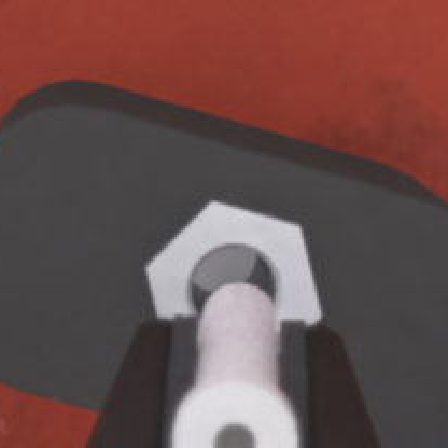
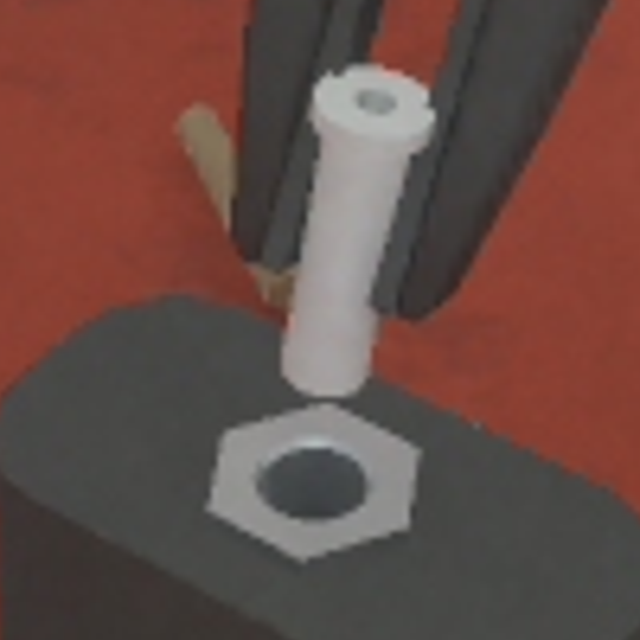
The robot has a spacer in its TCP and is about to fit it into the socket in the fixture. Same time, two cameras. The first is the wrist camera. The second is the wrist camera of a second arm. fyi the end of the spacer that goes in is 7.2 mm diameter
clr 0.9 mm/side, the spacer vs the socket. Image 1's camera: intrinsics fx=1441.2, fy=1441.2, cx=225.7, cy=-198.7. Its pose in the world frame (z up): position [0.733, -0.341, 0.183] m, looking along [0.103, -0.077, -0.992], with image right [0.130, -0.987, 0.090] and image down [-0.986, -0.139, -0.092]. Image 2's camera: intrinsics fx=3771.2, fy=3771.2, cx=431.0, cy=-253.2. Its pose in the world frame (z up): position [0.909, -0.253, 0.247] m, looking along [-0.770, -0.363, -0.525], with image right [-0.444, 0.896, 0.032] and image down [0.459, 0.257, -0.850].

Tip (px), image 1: [239, 320]
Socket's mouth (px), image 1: [234, 292]
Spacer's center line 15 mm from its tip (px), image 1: [237, 383]
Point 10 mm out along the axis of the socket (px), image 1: [244, 317]
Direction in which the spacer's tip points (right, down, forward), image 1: [0.02, 0.00, 1.00]
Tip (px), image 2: [323, 369]
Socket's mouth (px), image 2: [314, 479]
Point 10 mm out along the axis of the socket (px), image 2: [316, 388]
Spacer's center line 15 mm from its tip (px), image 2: [352, 221]
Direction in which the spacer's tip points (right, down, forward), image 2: [-0.17, 0.86, 0.47]
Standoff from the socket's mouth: 12.7 mm
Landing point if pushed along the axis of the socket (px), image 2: [321, 484]
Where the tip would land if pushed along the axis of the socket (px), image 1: [227, 288]
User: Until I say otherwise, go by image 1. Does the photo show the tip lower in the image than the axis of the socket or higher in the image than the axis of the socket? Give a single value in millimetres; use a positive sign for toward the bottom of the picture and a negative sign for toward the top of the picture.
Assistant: -0.4
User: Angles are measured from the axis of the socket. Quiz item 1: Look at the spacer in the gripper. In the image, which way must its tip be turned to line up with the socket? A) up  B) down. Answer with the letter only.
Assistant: B
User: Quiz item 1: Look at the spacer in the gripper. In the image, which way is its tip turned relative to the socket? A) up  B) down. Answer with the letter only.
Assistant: A
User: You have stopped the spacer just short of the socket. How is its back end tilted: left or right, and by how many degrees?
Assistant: Left, 6°
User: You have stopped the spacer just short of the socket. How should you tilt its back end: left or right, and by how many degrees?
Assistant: Right, 6°
